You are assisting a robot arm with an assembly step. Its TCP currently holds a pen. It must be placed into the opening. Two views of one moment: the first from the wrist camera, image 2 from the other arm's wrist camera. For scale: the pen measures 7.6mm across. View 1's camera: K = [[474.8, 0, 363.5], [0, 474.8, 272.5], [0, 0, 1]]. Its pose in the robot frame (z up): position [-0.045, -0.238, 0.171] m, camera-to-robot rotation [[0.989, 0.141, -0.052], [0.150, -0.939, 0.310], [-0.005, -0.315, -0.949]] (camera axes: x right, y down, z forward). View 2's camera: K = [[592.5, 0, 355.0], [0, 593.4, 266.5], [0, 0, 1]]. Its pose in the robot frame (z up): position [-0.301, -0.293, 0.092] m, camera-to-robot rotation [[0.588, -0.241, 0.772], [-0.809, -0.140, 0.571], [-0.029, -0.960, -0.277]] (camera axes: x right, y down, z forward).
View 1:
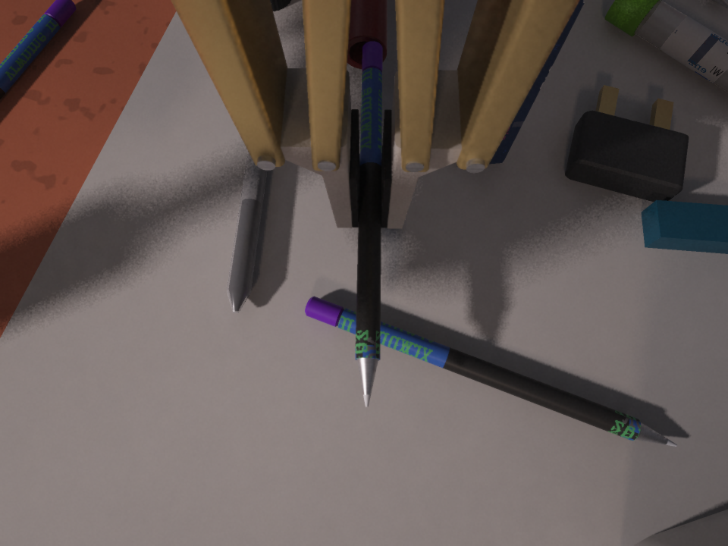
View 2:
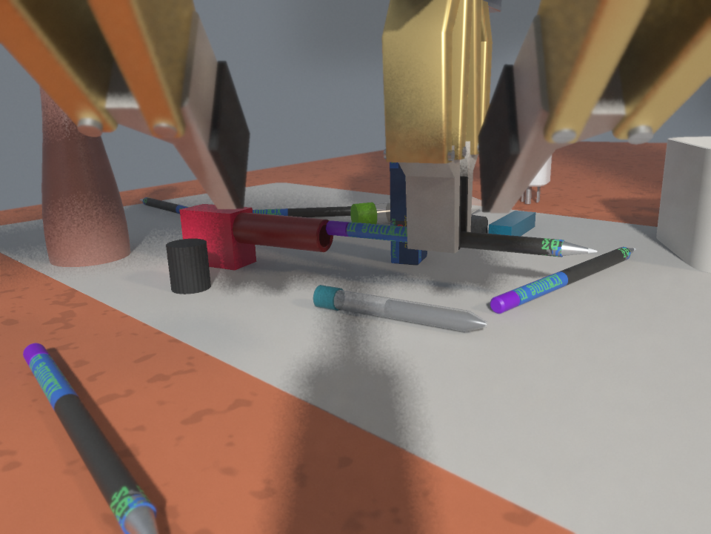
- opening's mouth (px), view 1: [364, 53]
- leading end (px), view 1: [372, 46]
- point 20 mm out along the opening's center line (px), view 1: [363, 96]
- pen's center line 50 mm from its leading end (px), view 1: [370, 161]
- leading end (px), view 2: [328, 227]
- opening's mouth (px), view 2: [325, 235]
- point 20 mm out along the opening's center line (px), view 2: [359, 239]
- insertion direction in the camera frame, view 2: [-0.88, -0.11, 0.46]
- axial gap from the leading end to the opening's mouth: 0 mm
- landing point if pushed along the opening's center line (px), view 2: [328, 227]
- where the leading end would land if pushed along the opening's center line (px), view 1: [372, 46]
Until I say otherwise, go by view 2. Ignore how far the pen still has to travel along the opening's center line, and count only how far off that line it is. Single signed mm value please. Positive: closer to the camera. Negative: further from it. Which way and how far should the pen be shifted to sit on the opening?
2
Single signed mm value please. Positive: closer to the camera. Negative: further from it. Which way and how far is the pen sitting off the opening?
-2
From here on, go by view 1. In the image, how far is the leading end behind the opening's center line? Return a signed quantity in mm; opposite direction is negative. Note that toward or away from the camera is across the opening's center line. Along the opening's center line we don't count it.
-4
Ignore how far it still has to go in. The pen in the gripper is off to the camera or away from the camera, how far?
To the camera, 4 mm.
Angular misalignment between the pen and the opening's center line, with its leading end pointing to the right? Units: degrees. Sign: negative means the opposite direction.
0
